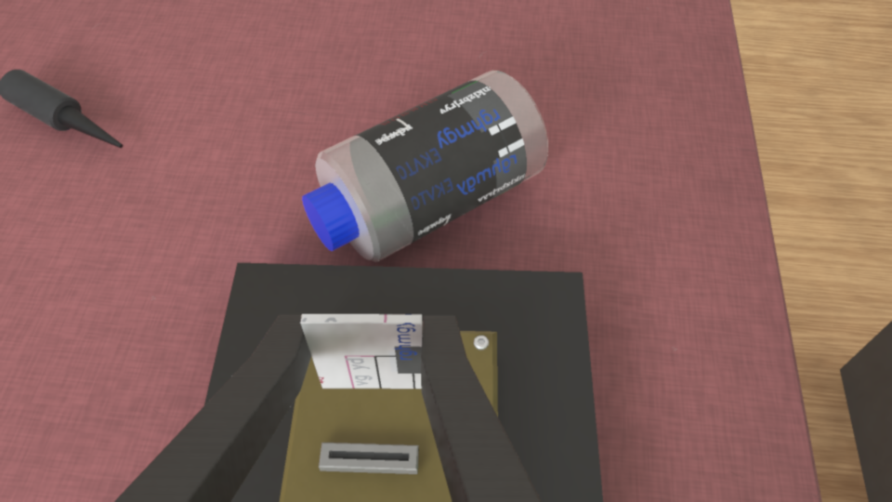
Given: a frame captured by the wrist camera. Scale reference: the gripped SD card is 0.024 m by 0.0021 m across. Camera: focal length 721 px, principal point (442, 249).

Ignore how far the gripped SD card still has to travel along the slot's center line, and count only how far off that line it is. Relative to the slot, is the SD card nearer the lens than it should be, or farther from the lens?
Nearer

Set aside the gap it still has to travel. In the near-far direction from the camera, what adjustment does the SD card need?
Move it farther from the camera.

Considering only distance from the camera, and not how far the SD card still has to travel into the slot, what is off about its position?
It is too close to the camera

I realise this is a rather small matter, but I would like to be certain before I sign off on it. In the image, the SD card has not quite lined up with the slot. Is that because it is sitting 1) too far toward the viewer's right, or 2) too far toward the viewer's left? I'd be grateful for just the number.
1

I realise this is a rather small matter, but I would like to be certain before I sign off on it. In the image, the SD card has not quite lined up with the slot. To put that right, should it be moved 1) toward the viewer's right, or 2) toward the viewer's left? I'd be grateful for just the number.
2

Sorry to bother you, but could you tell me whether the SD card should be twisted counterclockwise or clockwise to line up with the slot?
Clockwise
